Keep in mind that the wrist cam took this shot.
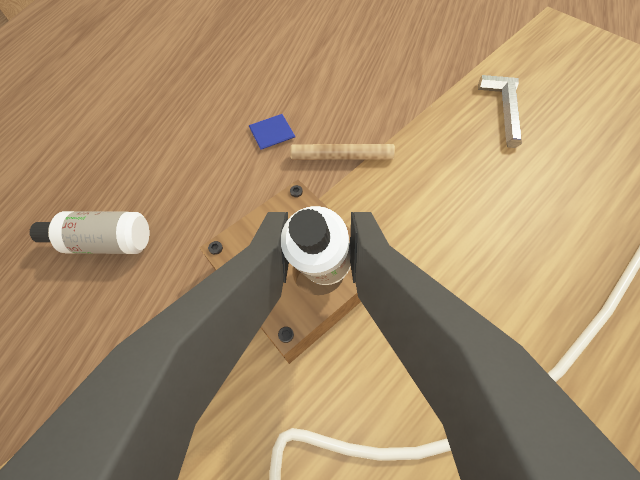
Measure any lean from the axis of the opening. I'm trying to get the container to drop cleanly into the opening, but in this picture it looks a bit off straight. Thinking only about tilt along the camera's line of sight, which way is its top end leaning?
Toward the camera
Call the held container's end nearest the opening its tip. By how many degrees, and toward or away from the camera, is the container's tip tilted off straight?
15.4 degrees, away from the camera.
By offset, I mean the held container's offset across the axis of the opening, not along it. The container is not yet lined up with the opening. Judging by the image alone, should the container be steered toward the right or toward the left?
Toward the left
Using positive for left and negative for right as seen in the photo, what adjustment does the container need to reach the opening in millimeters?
+4 mm
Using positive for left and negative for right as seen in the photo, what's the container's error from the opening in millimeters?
-4 mm
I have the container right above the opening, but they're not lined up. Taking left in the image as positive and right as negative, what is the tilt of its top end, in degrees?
5.6°
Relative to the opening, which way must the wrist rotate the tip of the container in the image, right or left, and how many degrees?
Left, 5.6 degrees
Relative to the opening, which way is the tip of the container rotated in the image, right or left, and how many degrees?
Right, 5.6 degrees
